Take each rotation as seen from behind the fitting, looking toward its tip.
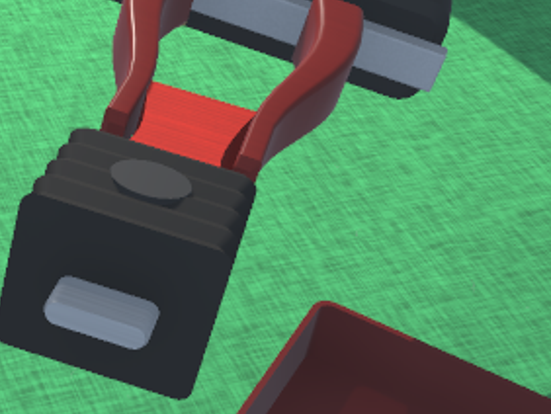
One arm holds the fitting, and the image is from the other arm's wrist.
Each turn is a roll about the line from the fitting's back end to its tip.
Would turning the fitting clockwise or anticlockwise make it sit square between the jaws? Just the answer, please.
Anticlockwise

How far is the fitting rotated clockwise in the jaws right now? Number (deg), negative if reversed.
3
